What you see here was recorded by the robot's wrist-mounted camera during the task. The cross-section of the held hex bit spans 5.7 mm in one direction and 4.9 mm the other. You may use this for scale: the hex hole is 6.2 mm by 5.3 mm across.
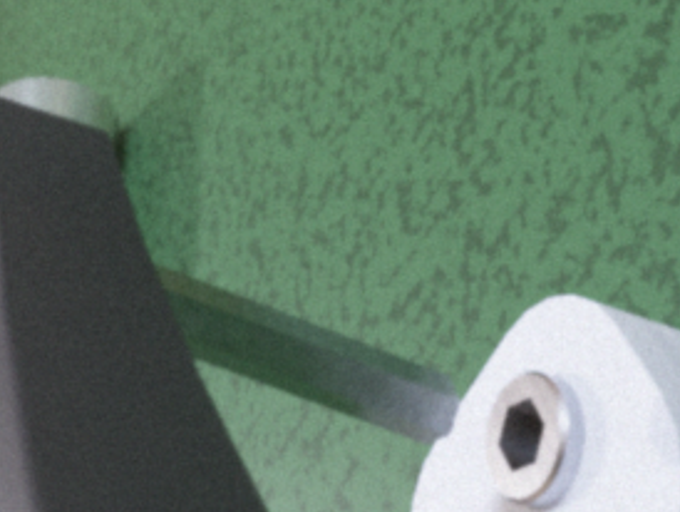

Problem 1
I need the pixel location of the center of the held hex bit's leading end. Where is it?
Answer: (441, 411)
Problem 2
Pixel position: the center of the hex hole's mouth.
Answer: (521, 434)
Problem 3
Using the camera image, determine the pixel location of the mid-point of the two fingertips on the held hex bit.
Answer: (6, 195)
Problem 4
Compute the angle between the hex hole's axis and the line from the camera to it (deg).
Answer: 56 degrees
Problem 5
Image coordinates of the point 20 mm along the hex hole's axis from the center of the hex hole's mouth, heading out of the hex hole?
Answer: (296, 365)
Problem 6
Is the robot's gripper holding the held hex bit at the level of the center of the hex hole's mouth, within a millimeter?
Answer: no
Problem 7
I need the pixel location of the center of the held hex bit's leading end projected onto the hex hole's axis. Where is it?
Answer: (441, 409)
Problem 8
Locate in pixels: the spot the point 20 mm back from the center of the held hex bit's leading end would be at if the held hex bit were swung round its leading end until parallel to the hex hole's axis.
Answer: (212, 340)
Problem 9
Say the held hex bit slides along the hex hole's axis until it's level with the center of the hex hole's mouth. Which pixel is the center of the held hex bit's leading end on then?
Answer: (521, 436)
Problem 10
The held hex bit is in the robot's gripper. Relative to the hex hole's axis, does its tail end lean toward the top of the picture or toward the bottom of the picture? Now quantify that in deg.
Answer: up, 3 degrees
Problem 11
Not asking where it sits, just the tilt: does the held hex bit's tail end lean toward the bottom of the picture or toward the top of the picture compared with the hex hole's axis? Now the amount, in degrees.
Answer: up, 3 degrees
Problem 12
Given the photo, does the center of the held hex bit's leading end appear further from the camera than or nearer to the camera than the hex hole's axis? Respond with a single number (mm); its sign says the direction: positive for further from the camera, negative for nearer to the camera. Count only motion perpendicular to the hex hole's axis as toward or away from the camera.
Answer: 0.0
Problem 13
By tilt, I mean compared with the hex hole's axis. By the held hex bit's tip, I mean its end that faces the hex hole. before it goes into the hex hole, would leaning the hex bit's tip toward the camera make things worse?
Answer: no
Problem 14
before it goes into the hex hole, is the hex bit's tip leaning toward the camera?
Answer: no
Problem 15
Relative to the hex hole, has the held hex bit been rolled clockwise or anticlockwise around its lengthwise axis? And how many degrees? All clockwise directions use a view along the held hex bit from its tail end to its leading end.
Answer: 0 degrees
